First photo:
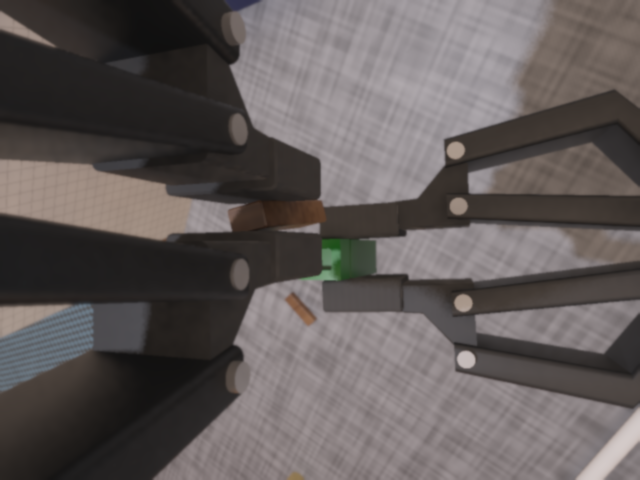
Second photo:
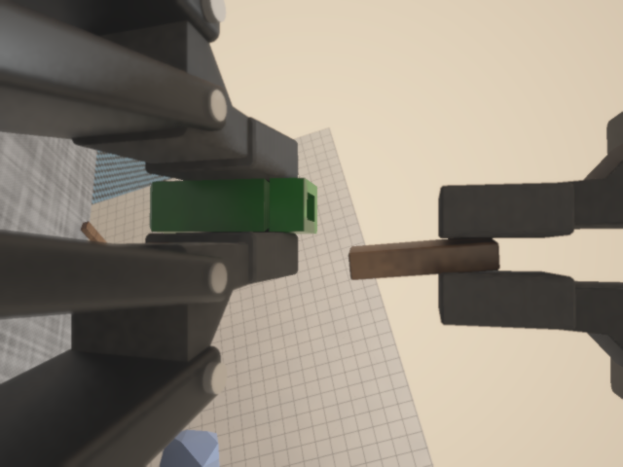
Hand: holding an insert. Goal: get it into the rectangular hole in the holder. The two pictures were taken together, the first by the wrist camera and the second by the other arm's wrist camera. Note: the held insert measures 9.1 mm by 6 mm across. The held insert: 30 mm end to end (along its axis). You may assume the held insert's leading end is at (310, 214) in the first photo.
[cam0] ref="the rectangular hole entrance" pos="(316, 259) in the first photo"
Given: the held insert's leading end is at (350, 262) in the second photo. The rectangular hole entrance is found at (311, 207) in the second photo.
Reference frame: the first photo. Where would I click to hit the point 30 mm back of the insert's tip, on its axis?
(246, 218)
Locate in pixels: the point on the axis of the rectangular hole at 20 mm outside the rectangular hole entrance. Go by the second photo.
(400, 206)
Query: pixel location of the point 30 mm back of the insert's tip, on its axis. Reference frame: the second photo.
(493, 252)
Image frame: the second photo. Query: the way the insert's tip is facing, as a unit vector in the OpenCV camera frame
[-0.98, 0.08, 0.15]
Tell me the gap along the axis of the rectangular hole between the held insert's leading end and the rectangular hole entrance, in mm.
9 mm
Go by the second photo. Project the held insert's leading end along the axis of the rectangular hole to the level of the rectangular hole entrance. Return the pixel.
(308, 262)
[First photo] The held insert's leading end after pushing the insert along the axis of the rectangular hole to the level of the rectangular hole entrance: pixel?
(323, 215)
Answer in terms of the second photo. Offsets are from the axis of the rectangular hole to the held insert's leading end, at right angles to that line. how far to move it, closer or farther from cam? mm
farther, 3 mm
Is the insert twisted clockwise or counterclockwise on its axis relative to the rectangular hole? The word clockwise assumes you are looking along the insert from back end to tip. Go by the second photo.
counterclockwise
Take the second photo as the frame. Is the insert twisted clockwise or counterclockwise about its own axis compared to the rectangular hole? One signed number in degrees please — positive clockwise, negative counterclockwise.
-11
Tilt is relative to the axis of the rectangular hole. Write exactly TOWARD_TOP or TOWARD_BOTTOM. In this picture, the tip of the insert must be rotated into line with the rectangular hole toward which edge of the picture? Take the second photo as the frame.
TOWARD_TOP
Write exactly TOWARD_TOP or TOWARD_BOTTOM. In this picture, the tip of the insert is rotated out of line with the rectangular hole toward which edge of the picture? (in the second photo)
TOWARD_BOTTOM
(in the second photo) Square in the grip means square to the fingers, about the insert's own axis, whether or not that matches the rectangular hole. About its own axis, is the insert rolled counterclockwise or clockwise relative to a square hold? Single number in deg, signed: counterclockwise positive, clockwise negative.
11
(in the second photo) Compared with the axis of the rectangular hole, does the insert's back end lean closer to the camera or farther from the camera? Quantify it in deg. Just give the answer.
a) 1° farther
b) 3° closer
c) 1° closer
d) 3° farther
d
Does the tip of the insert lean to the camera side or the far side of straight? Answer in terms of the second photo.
It leans to the camera side, by 3°.
